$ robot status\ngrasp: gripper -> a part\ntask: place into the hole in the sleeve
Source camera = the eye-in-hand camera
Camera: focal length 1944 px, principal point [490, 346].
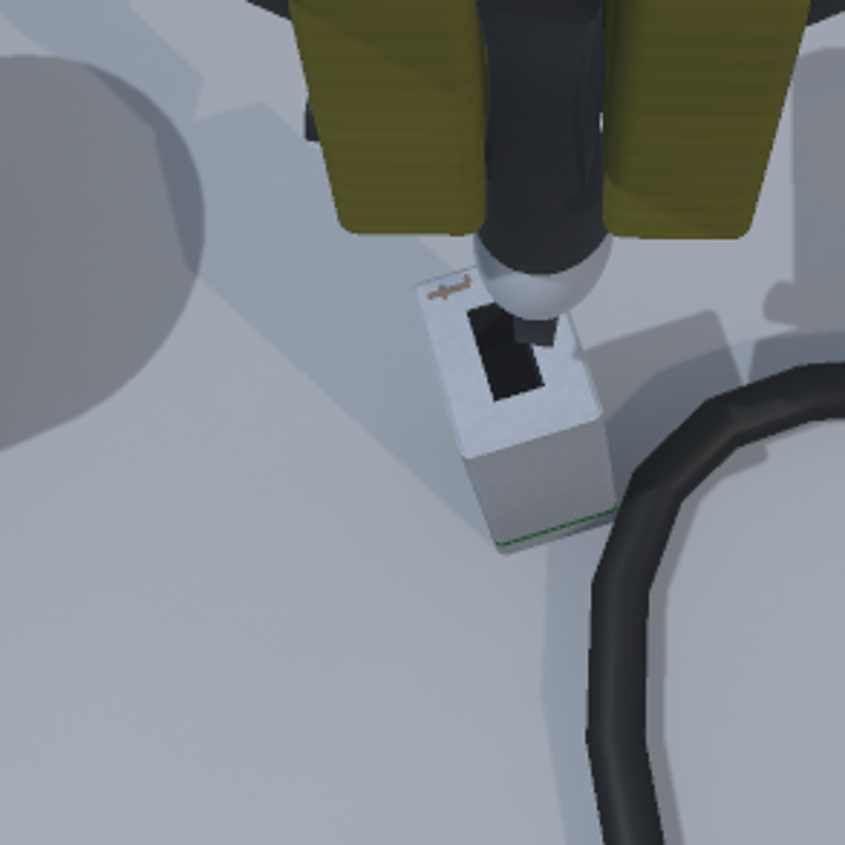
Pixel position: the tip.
[542, 304]
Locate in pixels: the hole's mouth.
[505, 348]
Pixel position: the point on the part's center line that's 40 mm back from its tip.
[546, 36]
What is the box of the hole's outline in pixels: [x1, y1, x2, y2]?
[468, 297, 542, 399]
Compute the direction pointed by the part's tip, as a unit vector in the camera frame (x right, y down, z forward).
[0.02, 0.33, 0.94]
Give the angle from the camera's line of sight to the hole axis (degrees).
22°
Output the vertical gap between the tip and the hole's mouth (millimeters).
7 mm
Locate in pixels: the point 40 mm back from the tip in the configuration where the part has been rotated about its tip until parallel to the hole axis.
[481, 15]
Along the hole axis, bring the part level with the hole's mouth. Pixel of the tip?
[550, 341]
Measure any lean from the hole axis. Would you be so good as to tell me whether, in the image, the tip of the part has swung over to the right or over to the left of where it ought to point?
It has swung 4° over to the left.
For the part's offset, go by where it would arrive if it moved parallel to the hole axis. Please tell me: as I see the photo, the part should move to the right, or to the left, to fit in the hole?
To the left
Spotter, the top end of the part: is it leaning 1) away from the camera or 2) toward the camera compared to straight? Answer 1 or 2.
2
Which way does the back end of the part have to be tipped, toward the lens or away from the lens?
Away from the lens
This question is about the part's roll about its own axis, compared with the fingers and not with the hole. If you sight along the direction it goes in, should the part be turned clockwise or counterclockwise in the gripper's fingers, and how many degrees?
Counterclockwise, 10 degrees
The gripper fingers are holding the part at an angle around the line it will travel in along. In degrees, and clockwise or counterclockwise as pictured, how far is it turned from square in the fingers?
10 degrees, clockwise
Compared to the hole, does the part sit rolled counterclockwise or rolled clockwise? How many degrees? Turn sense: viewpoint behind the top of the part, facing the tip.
clockwise, 28°
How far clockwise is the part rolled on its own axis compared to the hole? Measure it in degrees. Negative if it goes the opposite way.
28
